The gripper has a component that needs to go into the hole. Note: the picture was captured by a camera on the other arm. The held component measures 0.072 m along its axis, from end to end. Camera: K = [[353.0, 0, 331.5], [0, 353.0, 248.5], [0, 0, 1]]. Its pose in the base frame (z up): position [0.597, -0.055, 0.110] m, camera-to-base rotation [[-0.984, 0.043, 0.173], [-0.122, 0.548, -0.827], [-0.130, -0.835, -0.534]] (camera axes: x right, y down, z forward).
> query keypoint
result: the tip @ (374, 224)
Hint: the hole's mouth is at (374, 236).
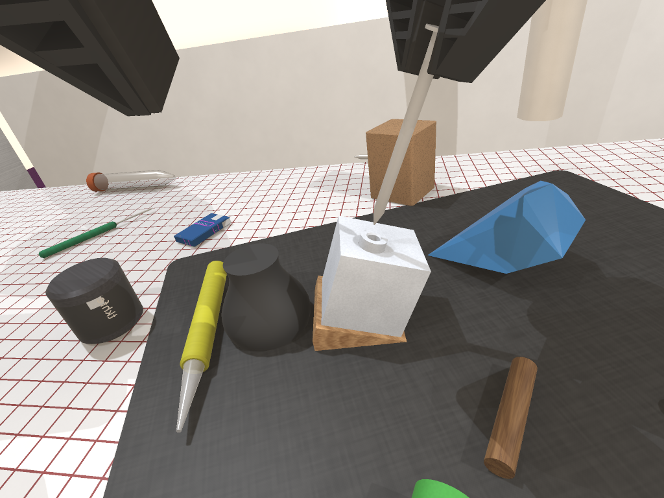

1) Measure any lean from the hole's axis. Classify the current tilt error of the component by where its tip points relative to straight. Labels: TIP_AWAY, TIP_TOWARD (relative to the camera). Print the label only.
TIP_AWAY

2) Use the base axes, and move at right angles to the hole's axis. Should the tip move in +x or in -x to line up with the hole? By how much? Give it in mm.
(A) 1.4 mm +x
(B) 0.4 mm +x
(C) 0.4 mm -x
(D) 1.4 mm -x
D

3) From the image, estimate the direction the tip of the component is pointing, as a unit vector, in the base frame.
[0.34, -0.06, -0.94]

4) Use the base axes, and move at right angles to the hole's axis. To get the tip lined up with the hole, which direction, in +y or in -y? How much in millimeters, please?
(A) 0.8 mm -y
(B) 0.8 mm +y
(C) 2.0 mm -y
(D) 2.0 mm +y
D

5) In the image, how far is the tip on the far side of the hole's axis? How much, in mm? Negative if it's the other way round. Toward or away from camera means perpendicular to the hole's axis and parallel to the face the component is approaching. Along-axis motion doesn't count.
1.7

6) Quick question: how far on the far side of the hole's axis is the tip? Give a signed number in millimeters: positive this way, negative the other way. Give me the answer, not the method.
1.7
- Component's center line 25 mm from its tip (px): (392, 171)
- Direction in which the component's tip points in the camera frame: [-0.21, 0.76, 0.61]
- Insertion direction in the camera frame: [-0.22, 0.82, 0.52]
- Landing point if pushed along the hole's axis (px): (371, 233)
